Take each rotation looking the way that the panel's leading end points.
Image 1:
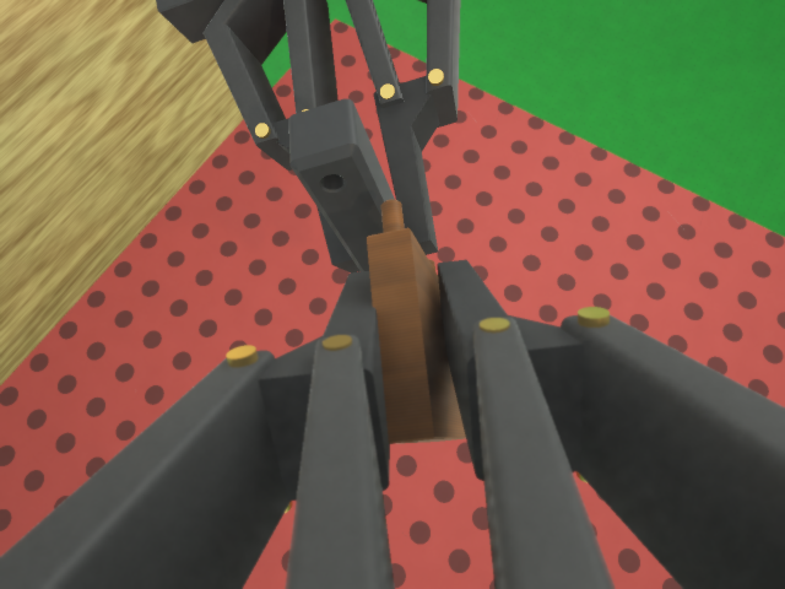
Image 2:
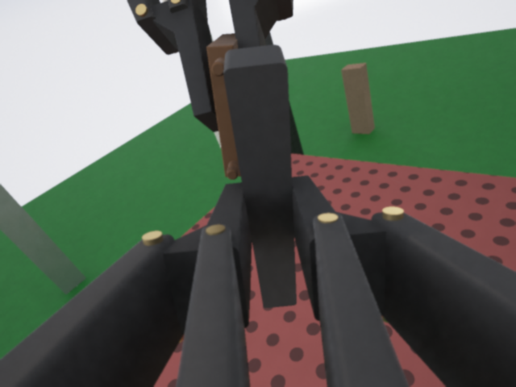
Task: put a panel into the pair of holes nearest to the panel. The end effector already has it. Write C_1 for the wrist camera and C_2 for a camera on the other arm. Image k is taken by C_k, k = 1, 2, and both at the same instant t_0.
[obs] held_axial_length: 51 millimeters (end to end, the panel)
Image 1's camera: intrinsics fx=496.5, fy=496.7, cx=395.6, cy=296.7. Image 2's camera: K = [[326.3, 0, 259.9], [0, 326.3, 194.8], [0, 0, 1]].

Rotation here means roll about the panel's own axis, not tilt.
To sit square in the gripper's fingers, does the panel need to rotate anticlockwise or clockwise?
Clockwise
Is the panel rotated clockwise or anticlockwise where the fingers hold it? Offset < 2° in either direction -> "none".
Anticlockwise
